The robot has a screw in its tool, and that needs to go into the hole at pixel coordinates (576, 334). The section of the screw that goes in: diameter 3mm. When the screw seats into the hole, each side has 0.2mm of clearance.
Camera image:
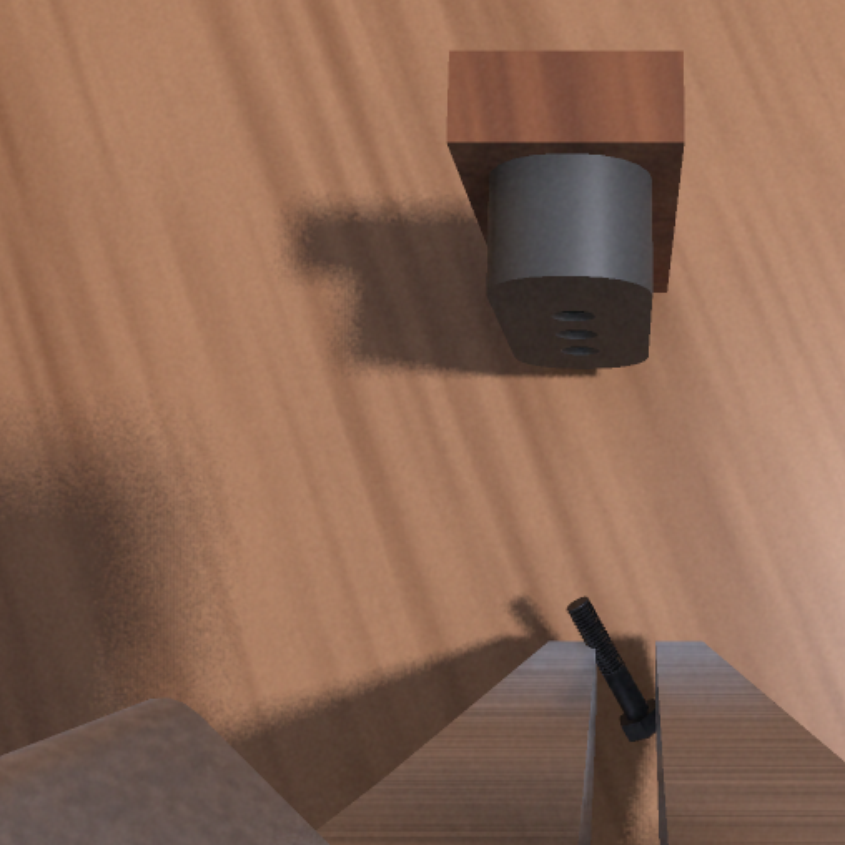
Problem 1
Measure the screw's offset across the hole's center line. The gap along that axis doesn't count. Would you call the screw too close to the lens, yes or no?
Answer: No
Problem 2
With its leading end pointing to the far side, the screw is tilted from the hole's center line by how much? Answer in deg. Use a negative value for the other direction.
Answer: -20
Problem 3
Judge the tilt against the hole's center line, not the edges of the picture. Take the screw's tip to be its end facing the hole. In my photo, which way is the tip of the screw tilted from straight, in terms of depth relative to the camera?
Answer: Toward the camera
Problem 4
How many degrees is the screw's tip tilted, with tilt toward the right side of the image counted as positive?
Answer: -28°
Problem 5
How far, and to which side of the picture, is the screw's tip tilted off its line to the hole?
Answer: 28° to the left
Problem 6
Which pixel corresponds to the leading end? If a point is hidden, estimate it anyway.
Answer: (576, 603)
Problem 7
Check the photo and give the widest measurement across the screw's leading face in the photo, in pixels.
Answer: 26 px
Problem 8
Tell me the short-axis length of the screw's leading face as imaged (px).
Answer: 8 px
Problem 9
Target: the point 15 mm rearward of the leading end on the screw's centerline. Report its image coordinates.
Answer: (636, 710)
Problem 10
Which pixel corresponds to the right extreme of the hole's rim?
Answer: (591, 334)
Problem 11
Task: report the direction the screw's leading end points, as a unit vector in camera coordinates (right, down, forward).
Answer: [-0.46, -0.87, -0.16]
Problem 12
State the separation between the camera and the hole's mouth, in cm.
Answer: 13.7 cm
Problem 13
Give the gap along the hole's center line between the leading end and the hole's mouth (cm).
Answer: 2.9 cm
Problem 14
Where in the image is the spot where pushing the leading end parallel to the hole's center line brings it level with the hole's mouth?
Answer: (579, 353)
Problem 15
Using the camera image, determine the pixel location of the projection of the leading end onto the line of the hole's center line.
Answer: (574, 602)
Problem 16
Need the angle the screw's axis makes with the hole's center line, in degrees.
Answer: 34°
